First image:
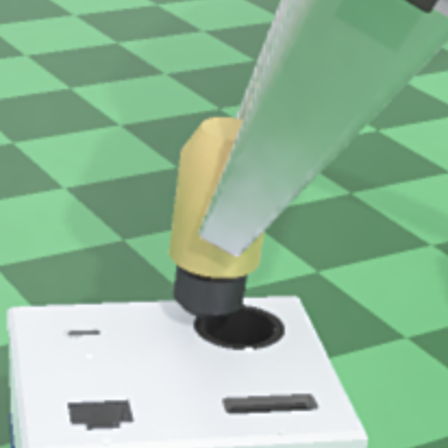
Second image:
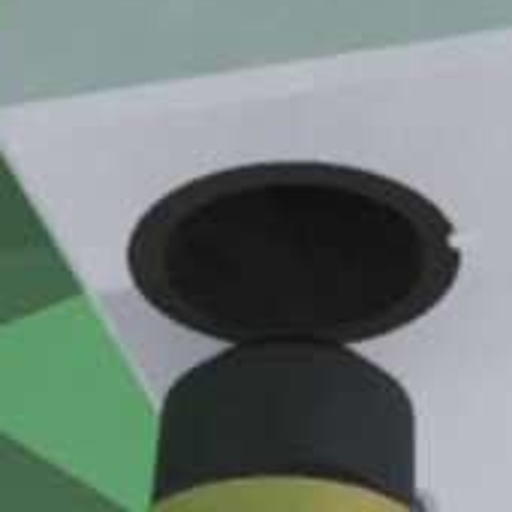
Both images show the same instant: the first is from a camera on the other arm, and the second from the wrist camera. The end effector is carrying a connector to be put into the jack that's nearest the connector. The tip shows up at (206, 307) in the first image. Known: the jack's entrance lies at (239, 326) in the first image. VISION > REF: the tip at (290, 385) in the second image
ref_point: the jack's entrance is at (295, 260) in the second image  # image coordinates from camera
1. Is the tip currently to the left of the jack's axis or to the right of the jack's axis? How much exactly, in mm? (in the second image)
left, 0.1 mm
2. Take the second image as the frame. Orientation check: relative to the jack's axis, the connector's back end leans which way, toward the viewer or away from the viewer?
toward
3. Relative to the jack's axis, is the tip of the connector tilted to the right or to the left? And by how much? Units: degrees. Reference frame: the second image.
right, 1°
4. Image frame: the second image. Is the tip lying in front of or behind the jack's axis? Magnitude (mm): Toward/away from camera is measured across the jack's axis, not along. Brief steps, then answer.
The second image: tip at (290, 385), jack at (295, 260)
The first image: tip at (206, 307), jack at (239, 326)
Let g be the gap along the axis, d the offset away from the second image's camera, and s the offset to the right in the second image
s ≈ -0.1 mm
In the second image it looks 8.7 mm out along the axis: 0.84 g + 0.55 d = 8.7
In the first image it looks -8.6 mm across the axis (right is positive): -1.0 d - 0.02 s = -8.6
Solving: g = 4.7 mm, d = 8.6 mm
Answer: behind, 8.6 mm
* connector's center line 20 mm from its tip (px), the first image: (217, 234)
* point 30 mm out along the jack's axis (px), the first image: (249, 217)
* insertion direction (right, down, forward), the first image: [-0.03, 0.80, 0.60]
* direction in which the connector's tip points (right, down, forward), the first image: [-0.10, 0.80, 0.59]
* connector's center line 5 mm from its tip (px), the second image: (286, 447)
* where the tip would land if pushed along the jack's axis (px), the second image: (291, 327)
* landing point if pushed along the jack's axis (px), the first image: (205, 323)
